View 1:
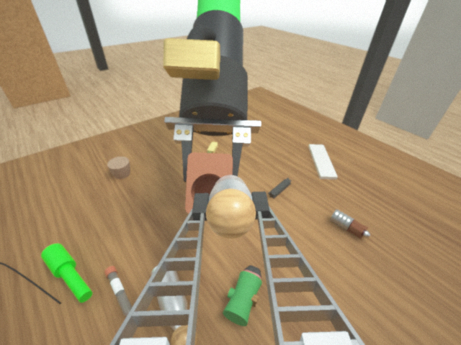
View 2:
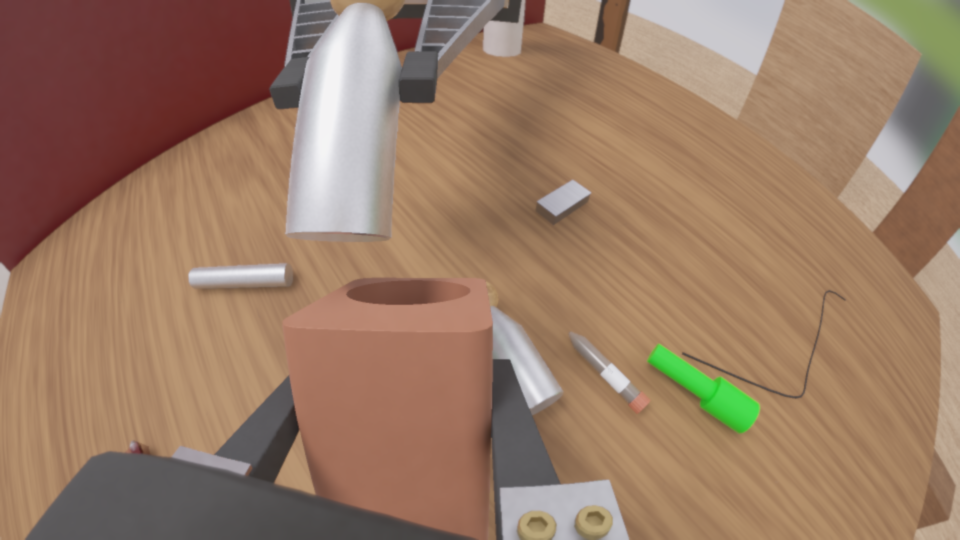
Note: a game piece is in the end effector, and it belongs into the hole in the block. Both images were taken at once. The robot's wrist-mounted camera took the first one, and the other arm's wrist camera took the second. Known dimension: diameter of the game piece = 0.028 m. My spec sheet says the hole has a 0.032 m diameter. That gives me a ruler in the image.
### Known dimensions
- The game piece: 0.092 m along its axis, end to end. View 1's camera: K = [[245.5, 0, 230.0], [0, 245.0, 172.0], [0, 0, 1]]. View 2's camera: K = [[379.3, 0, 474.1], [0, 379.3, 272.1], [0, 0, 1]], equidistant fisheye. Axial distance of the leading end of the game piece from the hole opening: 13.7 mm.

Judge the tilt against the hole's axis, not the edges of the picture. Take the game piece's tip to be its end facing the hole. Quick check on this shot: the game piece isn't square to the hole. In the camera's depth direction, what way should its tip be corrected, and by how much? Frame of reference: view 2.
Away from the camera, 7°

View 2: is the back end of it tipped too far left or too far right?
right

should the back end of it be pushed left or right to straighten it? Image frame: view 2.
left
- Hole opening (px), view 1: (209, 191)
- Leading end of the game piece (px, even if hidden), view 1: (230, 191)
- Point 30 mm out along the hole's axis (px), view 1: (207, 191)
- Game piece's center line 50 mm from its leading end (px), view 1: (230, 202)
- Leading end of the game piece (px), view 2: (338, 238)
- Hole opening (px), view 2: (408, 290)
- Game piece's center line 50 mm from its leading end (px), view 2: (354, 65)
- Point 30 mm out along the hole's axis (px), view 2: (406, 172)
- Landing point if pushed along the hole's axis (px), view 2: (340, 290)
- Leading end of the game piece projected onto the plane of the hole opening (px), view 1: (229, 191)
